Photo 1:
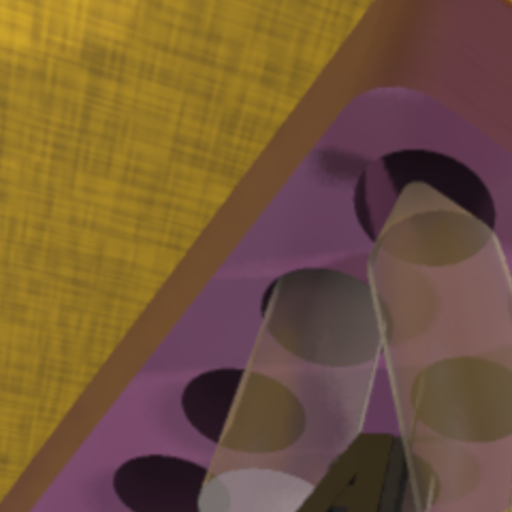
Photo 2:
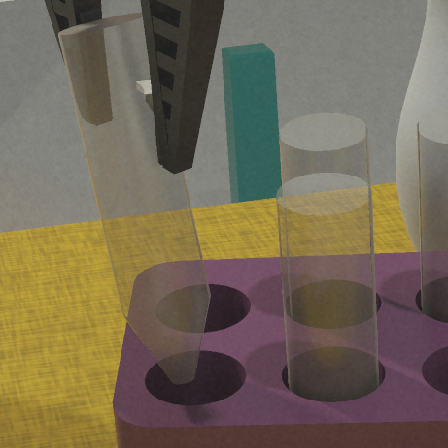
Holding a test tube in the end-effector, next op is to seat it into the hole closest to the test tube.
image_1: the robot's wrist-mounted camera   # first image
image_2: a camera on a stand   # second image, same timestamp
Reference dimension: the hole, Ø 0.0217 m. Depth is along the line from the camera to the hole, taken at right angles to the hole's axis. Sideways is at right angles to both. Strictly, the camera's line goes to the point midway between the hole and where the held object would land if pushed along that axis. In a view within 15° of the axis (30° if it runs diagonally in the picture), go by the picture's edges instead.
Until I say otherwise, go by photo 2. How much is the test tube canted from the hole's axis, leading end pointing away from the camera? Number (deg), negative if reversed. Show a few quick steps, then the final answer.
If it were straight, the test tube would be seen about 57° from end-on
It's seen about 73° from end-on
Its back end leans 73 - 57 = 16° farther from the camera, so its leading end points closer to the camera
Answer: -16

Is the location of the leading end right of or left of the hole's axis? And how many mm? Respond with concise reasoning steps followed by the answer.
Leading end at (183, 380), hole at (195, 377)
Gap along the axis ≈ 1.1 mm
Pushed straight in, it lands at (183, 384)
Its miss has a component of 12.1 px left
Scale that way ≈ 4.7 px/mm
Offset = 12.1 / 4.7 = 2.6 mm
Answer: left, 2.6 mm

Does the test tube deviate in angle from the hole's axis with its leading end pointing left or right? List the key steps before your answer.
Leading end at (183, 380)
50 mm back along its center line: (132, 154)
If it were straight, that would be at (163, 169)
The difference has a component of 29.5 px left
At about 4.92 px/mm, that's 29.5 / 4.92 = 6.0 mm
Its back end leans asin(6.0 / 50) = 7° that way, so its leading end points right
Answer: right

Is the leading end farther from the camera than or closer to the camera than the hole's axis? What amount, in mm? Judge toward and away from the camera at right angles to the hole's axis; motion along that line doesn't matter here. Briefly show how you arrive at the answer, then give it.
Photo 2: leading end at (183, 380), hole at (195, 377)
Photo 1: leading end at (417, 195), hole at (425, 210)
Let g be the gap along the axis, d the offset away from photo 2's camera, and s the offset to the right in photo 2
s ≈ -2.6 mm
In photo 2 it looks -0.4 mm out along the axis: 0.84 g + 0.54 d = -0.4
In photo 1 it looks -1.6 mm across the axis (right is positive): 0.96 d - 0.29 s = -1.6
Solving: g = 1.1 mm, d = -2.5 mm
Answer: closer, 2.5 mm
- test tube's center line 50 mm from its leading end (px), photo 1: (481, 430)
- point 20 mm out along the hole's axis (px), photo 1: (406, 291)
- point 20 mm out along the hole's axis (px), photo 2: (187, 296)
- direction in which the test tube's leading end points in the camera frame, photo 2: [0.22, 0.96, 0.19]
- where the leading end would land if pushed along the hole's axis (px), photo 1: (418, 191)
